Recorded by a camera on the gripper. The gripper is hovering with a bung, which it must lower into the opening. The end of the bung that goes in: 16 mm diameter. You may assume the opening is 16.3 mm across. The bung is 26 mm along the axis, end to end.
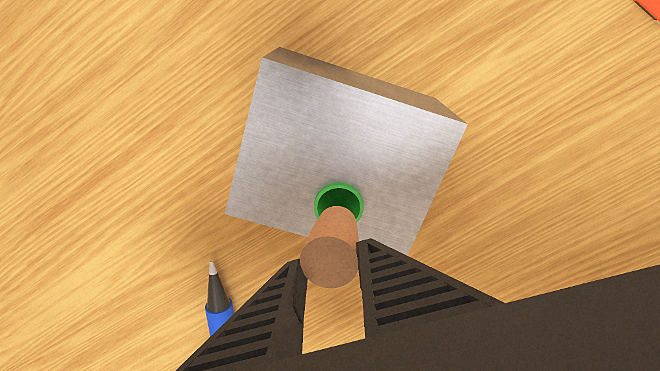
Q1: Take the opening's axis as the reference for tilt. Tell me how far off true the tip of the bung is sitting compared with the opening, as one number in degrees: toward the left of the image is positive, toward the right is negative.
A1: -6°
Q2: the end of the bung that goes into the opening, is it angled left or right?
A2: right
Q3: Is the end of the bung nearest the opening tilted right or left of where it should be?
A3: right
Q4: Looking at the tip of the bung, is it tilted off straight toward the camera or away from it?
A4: Away
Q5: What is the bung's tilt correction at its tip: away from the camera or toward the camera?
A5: The tip needs 3° toward the camera.
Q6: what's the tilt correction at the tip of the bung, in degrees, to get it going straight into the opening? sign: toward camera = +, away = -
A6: +3°
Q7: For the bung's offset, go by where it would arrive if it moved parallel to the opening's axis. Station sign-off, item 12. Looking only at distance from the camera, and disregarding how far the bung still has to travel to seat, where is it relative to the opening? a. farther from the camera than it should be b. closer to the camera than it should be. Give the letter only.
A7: b
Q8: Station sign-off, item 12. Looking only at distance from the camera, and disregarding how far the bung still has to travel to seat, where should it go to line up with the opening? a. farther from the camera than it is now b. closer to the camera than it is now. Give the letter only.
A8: a
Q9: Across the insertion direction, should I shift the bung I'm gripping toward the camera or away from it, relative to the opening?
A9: I should shift it away from the camera.
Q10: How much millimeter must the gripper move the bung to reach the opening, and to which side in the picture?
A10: 1 mm to the right
